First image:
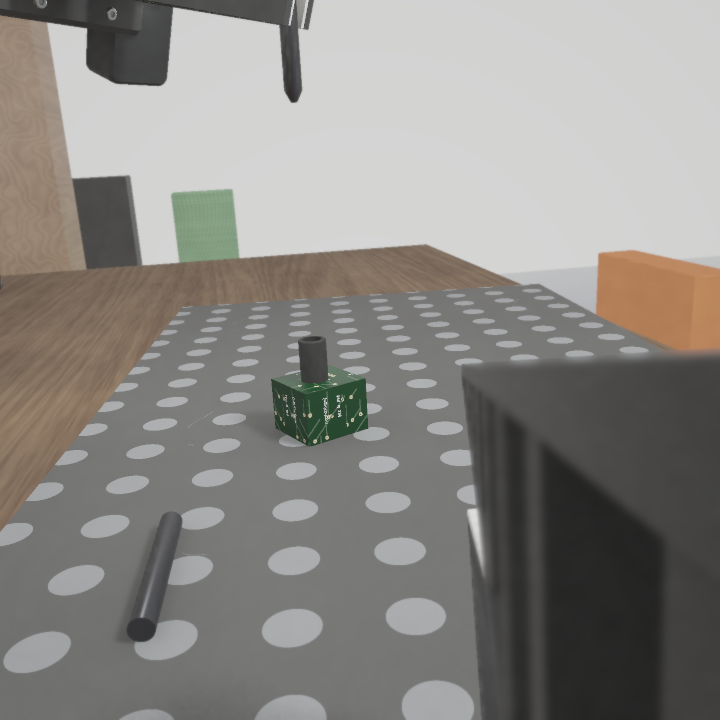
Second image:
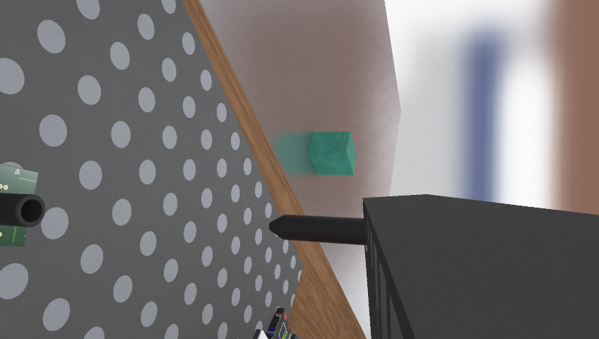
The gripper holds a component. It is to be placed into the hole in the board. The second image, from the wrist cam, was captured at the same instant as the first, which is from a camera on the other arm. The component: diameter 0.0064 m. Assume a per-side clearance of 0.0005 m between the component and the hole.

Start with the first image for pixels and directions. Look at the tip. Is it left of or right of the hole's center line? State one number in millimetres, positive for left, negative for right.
0.1
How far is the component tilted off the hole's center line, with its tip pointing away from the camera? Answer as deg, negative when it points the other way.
0
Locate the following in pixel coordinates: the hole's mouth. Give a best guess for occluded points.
(311, 338)
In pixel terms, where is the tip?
(294, 102)
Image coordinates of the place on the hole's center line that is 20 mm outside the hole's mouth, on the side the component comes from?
(308, 286)
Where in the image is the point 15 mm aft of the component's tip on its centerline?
(290, 55)
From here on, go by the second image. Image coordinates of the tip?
(270, 226)
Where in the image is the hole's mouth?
(31, 210)
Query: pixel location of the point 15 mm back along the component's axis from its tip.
(327, 229)
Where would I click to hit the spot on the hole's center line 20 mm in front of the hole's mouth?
(79, 213)
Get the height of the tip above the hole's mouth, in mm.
84.1
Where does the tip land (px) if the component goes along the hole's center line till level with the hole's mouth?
(31, 211)
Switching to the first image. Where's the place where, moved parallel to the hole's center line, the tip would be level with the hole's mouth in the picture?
(311, 338)
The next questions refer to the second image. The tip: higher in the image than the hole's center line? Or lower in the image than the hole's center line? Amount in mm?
0.1 mm lower
